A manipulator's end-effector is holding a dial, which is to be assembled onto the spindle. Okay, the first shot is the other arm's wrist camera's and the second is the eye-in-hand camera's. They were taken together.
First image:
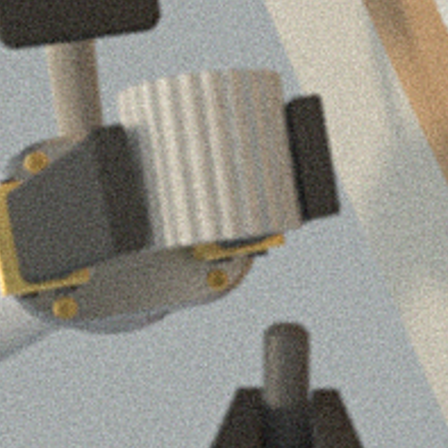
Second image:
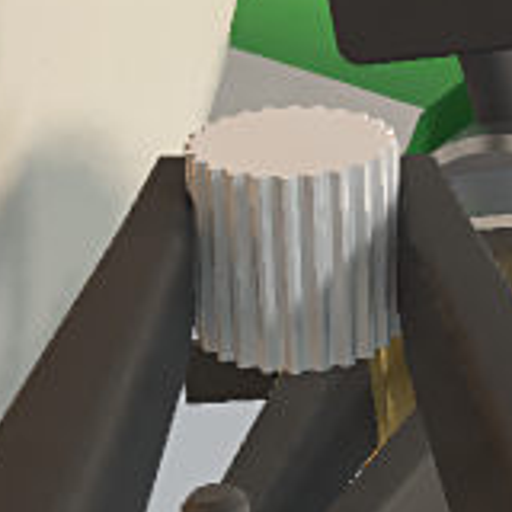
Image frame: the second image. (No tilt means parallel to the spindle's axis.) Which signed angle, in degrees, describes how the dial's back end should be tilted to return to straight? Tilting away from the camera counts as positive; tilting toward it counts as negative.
+9°

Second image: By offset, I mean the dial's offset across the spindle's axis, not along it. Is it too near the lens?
No

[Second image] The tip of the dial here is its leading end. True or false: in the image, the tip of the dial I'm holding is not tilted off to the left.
False

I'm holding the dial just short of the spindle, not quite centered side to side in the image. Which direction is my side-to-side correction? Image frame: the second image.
Leftward.

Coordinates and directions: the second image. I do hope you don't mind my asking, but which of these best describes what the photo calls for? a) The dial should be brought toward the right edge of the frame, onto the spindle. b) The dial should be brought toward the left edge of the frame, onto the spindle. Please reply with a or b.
b
